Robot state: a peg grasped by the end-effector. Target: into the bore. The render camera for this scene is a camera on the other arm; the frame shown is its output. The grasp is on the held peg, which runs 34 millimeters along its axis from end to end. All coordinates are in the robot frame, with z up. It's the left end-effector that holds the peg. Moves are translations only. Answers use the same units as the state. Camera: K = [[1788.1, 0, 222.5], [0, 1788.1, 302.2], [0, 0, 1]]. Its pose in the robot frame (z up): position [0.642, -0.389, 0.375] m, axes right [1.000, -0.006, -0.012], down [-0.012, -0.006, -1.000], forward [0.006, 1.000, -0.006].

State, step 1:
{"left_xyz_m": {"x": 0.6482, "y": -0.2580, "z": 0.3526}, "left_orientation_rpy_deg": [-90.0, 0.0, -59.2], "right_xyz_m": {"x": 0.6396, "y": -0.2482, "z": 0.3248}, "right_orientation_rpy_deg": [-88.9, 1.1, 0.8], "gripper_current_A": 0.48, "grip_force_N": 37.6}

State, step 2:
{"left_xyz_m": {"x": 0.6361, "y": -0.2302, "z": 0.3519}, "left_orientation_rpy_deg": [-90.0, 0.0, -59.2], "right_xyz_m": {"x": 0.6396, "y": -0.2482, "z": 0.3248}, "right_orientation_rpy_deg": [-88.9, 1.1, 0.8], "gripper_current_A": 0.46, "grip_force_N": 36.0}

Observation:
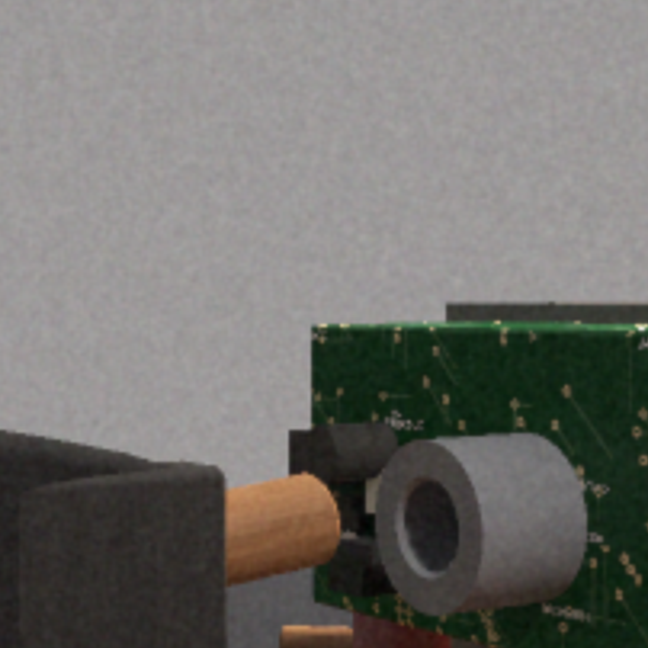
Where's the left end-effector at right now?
{"x": 0.6361, "y": -0.2302, "z": 0.3519}
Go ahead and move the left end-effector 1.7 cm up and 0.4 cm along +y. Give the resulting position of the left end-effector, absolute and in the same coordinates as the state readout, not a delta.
{"x": 0.6361, "y": -0.2262, "z": 0.3689}
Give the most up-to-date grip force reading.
36.0 N
